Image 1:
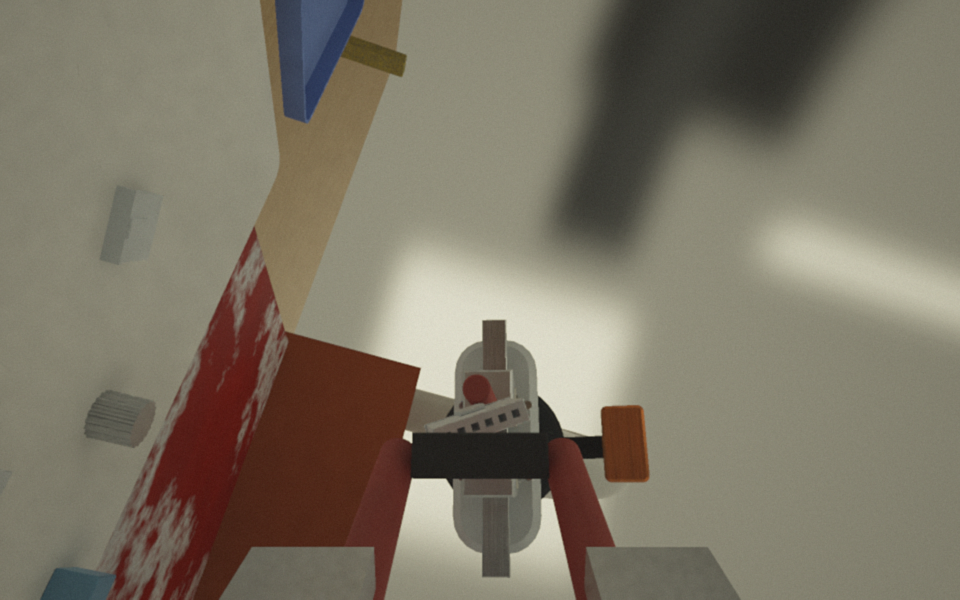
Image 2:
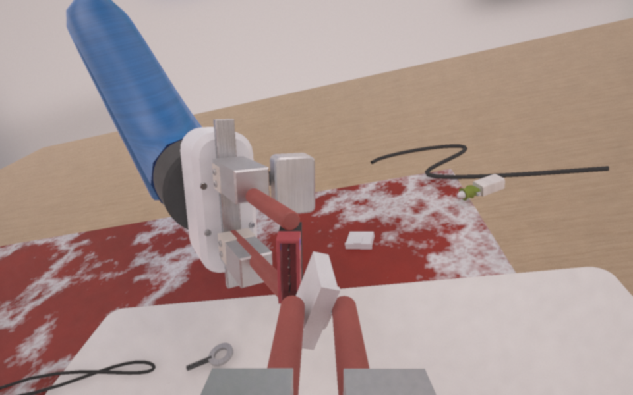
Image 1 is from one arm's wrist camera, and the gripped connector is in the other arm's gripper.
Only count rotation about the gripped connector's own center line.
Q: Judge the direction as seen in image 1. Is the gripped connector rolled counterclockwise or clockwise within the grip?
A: Counterclockwise

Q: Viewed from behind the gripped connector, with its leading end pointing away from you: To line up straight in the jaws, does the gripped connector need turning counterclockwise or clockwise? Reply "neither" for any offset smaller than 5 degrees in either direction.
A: Counterclockwise
